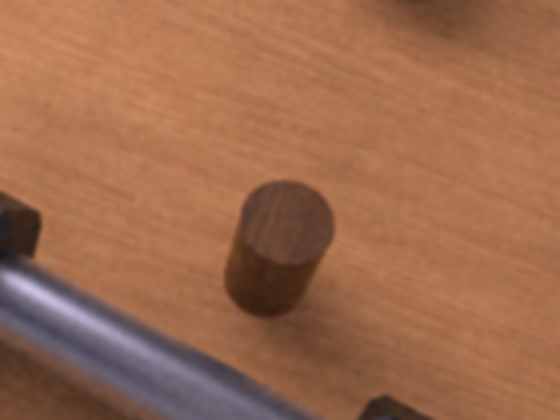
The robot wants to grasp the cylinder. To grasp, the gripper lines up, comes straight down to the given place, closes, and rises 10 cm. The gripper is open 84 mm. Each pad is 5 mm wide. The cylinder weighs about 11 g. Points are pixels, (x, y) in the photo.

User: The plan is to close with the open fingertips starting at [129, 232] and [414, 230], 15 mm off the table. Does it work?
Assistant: Yes
